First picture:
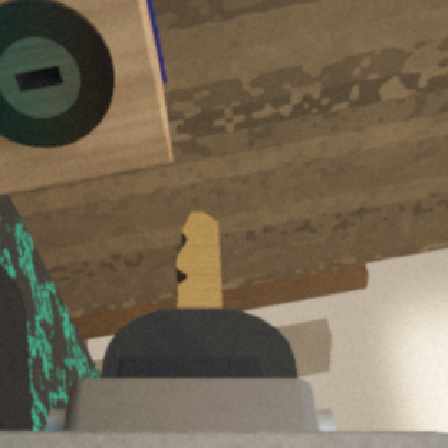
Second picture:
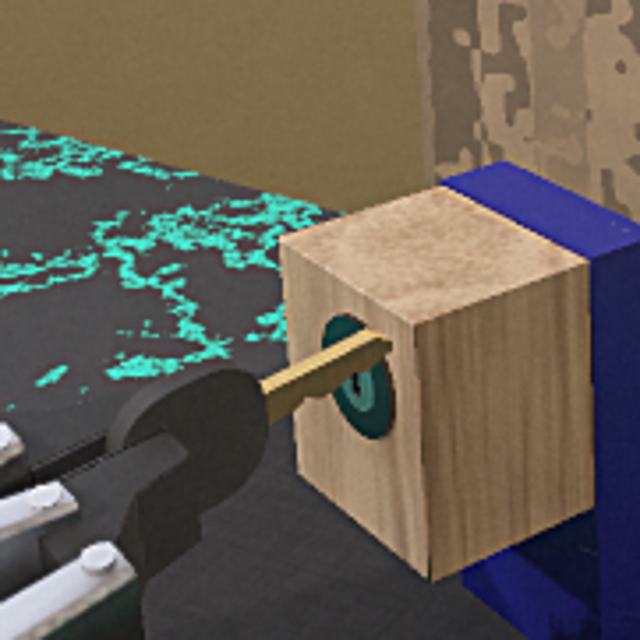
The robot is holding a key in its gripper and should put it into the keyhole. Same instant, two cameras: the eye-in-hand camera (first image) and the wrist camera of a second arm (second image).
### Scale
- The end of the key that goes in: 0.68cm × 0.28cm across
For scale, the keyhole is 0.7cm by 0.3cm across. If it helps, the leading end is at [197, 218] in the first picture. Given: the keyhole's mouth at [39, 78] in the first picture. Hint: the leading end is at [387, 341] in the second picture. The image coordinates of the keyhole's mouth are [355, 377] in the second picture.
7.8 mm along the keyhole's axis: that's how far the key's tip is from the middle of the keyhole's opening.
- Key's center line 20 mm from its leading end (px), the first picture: [198, 297]
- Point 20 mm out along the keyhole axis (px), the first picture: [28, 135]
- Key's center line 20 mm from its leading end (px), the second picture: [284, 394]
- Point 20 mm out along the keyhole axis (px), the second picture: [256, 414]
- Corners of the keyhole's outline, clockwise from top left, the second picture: [349, 357], [358, 363], [360, 397], [352, 391]
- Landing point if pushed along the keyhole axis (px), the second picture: [427, 327]
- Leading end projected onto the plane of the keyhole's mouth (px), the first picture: [193, 195]

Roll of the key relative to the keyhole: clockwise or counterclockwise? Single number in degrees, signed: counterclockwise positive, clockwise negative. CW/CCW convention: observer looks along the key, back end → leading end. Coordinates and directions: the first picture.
-9

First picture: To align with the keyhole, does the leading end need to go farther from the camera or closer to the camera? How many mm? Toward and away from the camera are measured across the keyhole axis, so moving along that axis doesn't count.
21 mm closer

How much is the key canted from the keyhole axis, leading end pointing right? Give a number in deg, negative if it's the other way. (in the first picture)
+5

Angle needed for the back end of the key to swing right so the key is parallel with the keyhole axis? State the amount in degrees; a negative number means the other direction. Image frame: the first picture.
+5

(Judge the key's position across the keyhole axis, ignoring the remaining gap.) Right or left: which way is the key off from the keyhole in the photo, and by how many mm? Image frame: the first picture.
Right, 25 mm

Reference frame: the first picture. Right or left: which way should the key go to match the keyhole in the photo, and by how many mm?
Left, 25 mm

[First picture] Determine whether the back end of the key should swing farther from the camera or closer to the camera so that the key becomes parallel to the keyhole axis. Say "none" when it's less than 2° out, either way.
Closer

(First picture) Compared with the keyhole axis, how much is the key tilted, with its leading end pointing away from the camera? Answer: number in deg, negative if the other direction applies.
-4

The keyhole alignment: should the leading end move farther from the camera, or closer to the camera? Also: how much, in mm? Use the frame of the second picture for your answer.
32 mm farther
